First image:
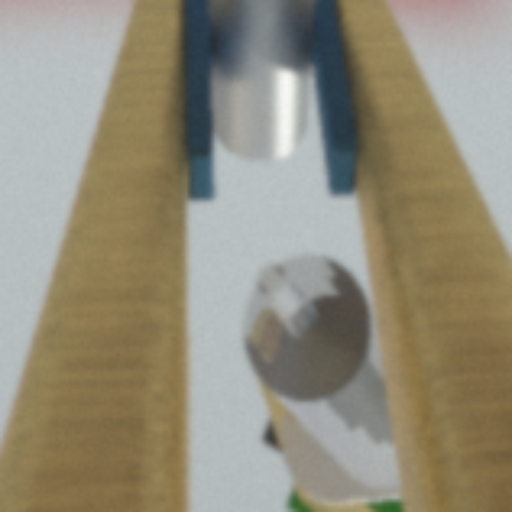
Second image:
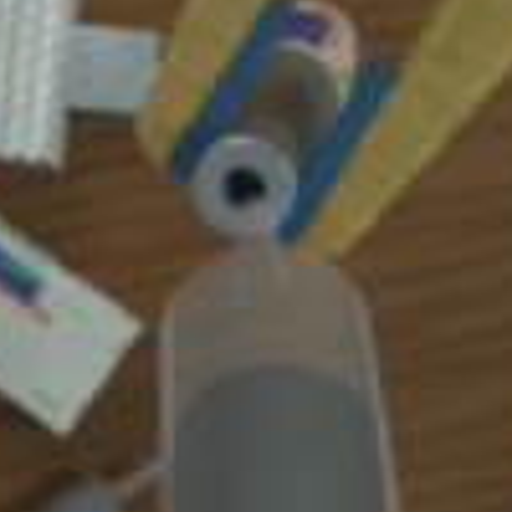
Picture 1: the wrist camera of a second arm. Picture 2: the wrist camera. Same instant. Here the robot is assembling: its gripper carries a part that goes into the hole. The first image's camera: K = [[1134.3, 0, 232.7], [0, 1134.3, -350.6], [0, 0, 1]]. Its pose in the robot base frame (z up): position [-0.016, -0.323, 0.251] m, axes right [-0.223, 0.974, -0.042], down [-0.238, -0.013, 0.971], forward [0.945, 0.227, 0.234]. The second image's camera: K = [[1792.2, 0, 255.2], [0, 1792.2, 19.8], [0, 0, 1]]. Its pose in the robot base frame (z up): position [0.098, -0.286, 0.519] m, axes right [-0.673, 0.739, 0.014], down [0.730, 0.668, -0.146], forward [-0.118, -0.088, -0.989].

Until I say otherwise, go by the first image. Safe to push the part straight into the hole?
No. Tilt the part's back end 15° left and 15° toward the camera, pivoting on its tip. Shift the part 1.8 mm left and 3.9 mm away from the camera. Then slide it straight in.
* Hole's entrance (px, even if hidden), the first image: [259, 120]
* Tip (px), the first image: [271, 279]
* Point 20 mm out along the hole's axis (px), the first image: [257, 230]
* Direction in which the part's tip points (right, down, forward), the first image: [-0.27, -0.70, -0.66]
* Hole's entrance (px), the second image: [243, 188]
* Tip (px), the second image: [255, 213]
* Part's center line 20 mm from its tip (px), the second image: [266, 346]
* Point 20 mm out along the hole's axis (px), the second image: [222, 233]
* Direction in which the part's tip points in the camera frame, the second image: [-0.04, -0.45, 0.89]
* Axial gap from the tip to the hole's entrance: 23.2 mm
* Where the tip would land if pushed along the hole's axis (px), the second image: [275, 163]
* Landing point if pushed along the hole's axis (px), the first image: [275, 152]

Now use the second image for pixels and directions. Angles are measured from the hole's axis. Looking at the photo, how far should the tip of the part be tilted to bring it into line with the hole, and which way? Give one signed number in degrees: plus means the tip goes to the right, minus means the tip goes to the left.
7°

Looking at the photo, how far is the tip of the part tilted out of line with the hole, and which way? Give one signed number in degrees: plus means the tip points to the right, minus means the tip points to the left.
-7°
